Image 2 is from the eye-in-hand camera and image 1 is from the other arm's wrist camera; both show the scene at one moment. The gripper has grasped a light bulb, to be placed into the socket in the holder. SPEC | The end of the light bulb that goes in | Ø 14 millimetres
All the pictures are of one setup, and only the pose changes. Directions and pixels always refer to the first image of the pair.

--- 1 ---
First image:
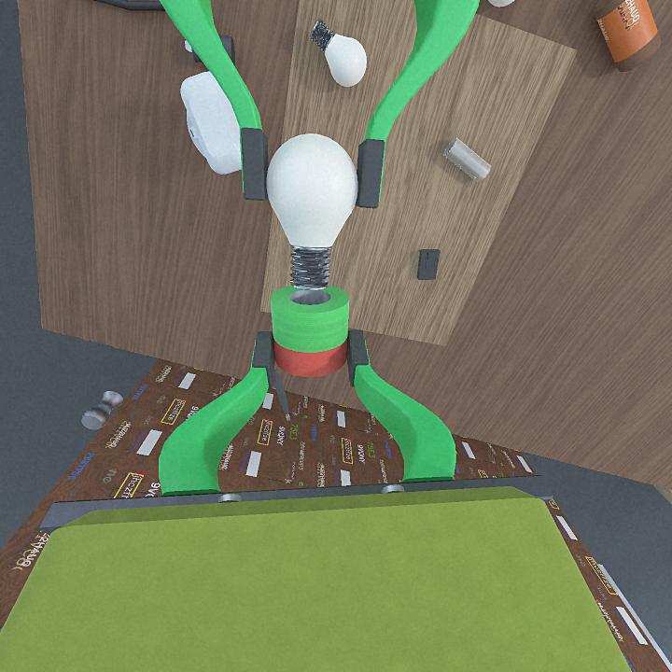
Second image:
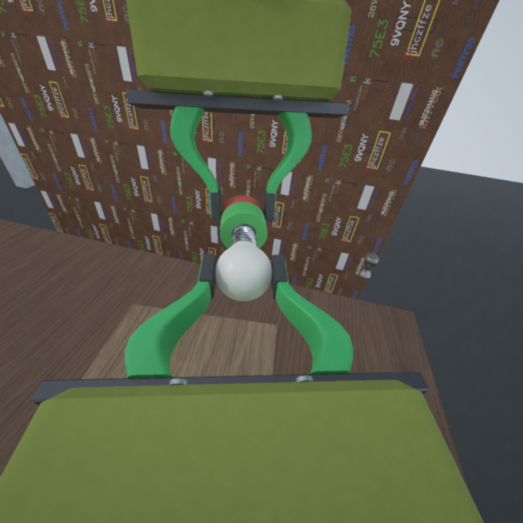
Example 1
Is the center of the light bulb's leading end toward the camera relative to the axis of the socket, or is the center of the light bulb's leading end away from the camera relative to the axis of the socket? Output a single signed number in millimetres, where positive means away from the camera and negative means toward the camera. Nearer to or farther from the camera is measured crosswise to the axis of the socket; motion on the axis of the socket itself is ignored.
-3

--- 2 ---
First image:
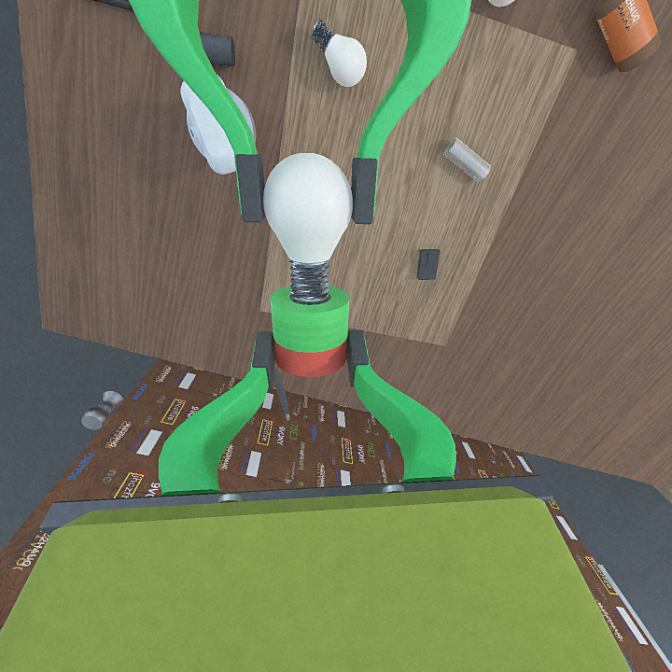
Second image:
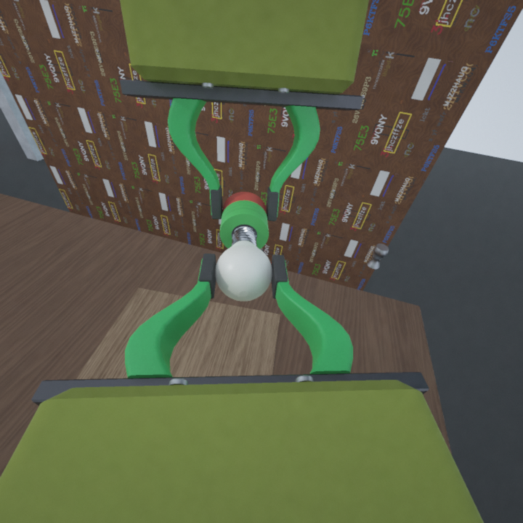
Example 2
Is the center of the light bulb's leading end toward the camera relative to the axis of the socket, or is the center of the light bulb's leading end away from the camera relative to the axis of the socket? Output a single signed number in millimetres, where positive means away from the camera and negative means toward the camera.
0

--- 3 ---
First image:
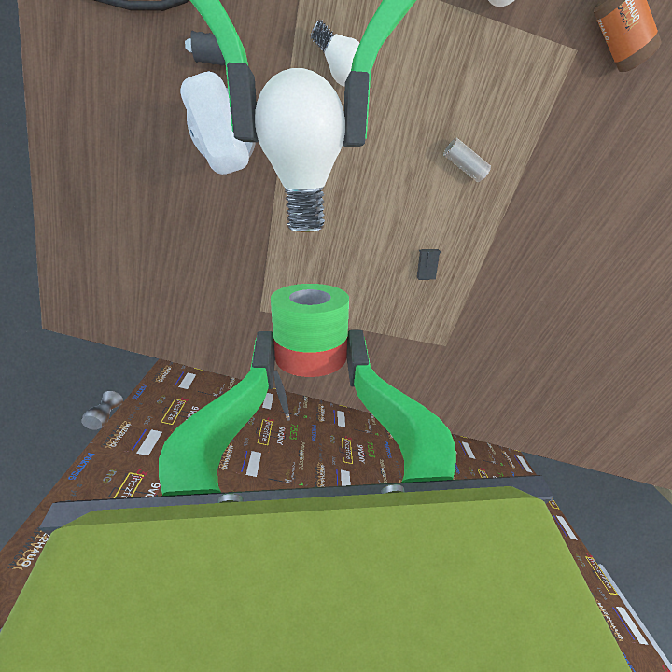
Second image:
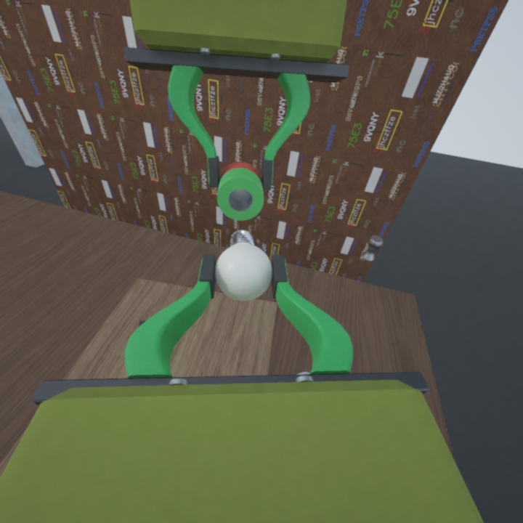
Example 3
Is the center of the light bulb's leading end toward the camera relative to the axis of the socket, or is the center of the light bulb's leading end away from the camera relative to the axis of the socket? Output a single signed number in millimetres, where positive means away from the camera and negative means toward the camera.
14

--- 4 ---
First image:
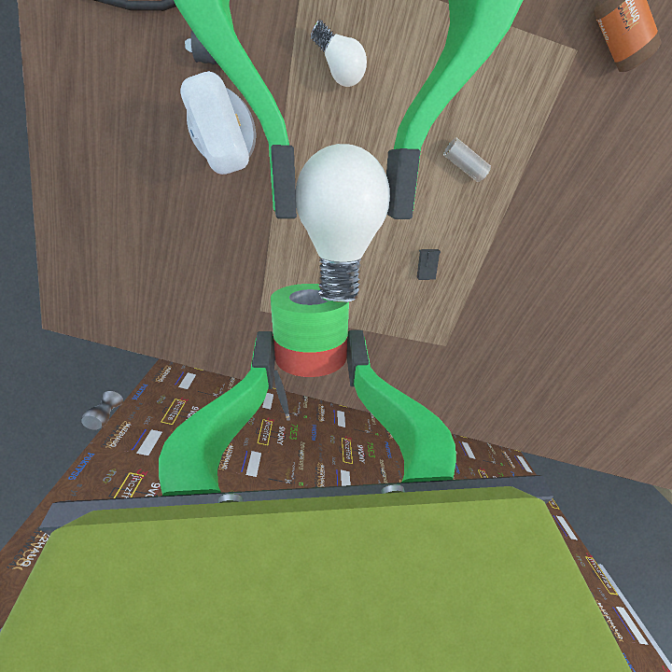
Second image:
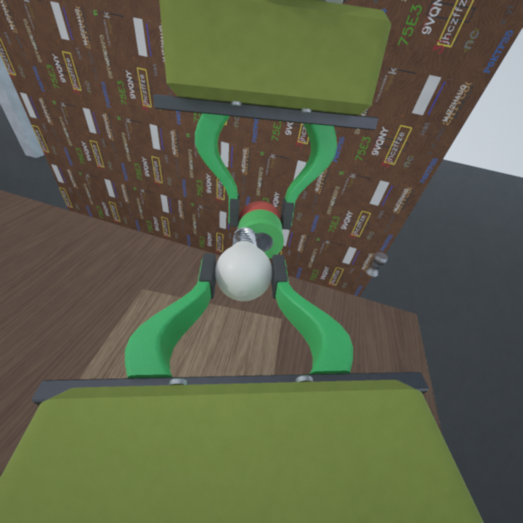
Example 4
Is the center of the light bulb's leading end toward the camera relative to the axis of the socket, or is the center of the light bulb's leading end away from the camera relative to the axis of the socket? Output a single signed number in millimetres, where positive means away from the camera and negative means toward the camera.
-5

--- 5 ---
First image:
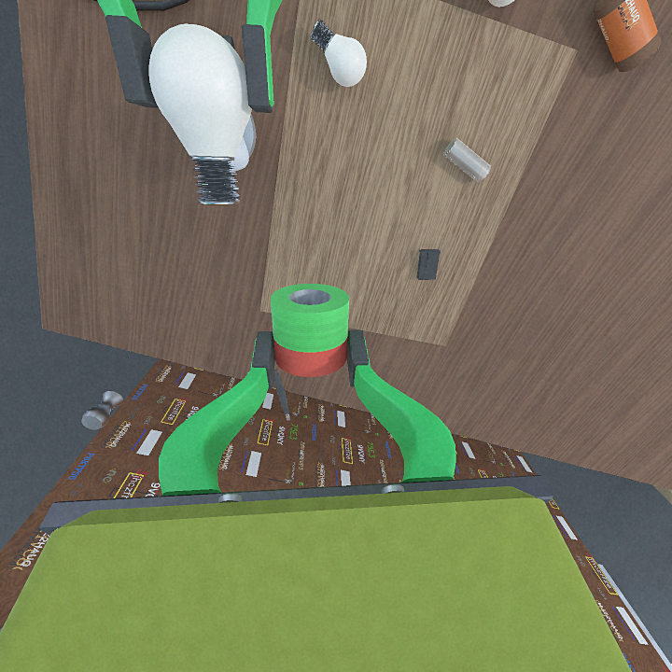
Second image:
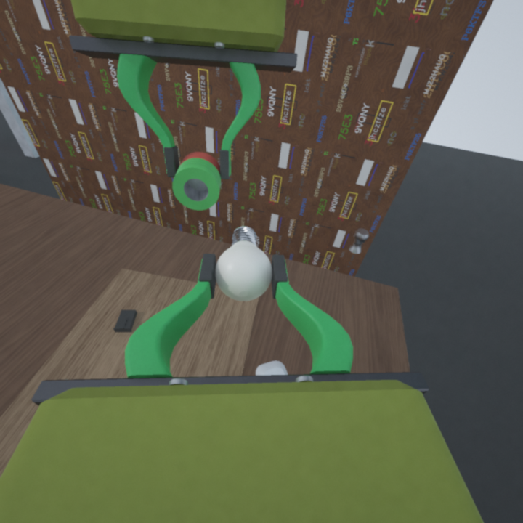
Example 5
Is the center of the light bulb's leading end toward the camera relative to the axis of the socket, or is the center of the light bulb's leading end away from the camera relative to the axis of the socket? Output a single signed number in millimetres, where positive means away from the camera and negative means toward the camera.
16

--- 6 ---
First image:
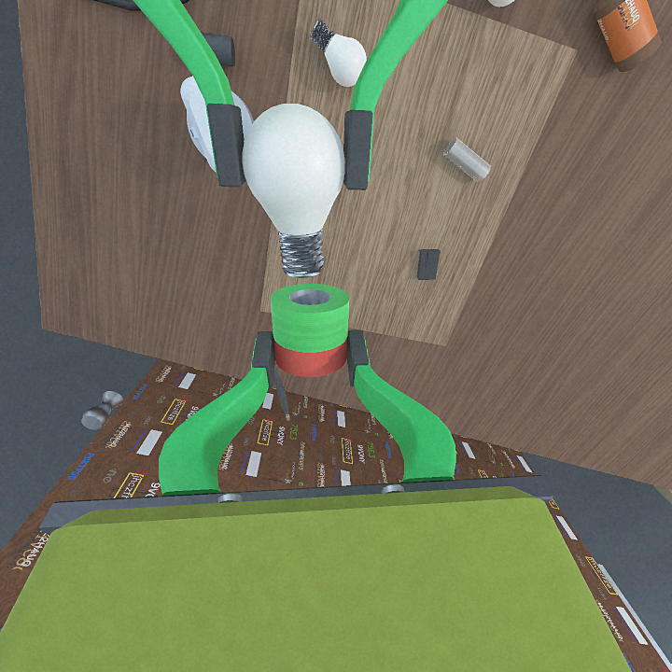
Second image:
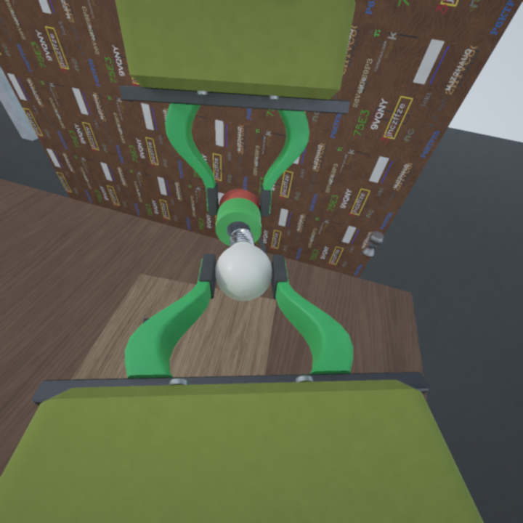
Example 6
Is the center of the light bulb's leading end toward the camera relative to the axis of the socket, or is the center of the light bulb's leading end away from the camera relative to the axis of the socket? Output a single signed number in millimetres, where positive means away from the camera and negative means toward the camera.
-4
